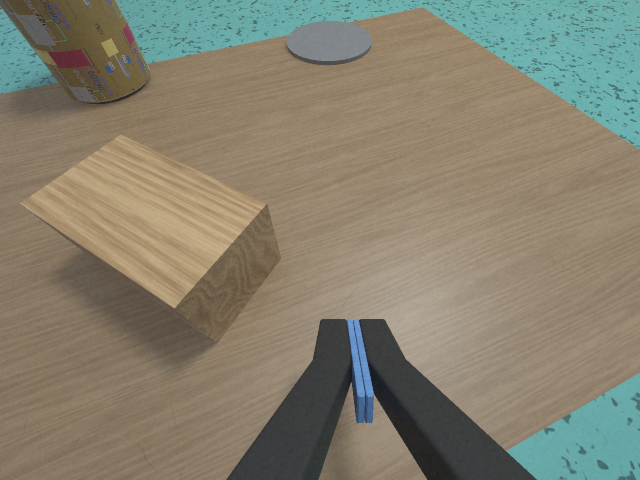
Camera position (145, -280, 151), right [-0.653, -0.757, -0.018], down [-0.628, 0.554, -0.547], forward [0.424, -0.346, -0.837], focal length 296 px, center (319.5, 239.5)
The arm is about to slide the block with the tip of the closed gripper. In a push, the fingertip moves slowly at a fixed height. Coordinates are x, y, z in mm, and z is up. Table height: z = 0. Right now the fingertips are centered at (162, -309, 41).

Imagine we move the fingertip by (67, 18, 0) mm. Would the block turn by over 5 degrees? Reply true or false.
false

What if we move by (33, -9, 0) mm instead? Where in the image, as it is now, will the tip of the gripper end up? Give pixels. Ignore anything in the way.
(314, 258)

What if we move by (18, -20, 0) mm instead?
(356, 265)
